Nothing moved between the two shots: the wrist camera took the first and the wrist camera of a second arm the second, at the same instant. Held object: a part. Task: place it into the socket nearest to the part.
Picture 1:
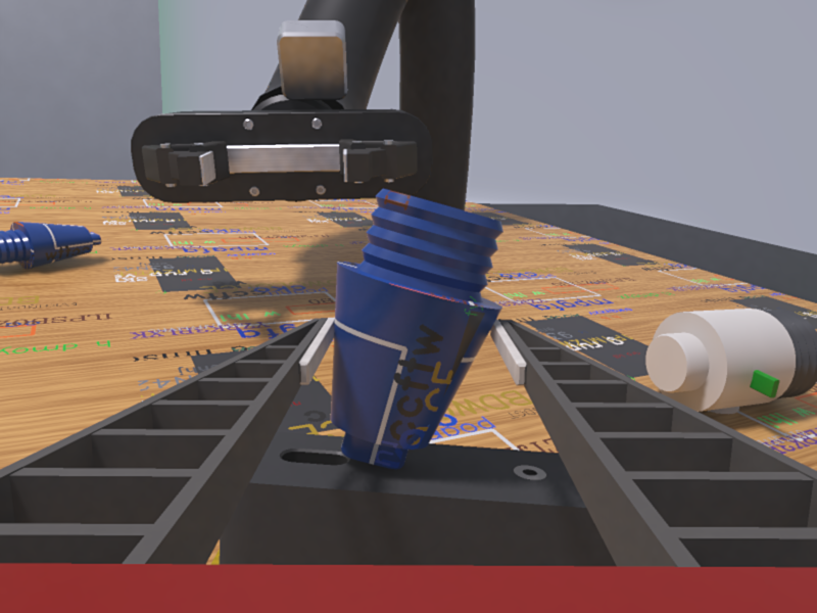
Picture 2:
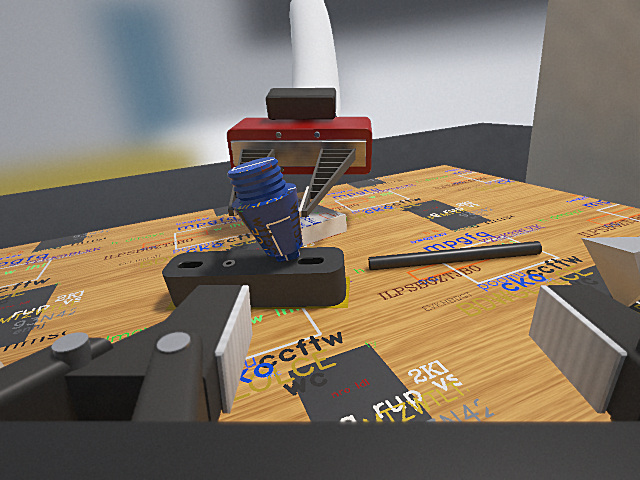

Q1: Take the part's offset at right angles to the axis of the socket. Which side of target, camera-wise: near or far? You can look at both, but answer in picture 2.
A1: Far.
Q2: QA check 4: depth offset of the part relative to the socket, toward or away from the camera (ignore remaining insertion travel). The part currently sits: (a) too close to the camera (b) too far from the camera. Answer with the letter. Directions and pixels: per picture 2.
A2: b
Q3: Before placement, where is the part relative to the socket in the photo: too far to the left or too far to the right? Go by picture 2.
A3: It's too far to the left.
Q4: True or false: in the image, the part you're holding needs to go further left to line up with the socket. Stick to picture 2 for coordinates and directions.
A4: False
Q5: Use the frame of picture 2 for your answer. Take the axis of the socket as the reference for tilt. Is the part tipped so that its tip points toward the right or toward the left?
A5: Its tip points toward the right.
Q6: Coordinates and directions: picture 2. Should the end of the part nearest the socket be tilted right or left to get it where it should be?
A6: left
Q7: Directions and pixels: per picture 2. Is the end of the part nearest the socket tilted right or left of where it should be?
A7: right
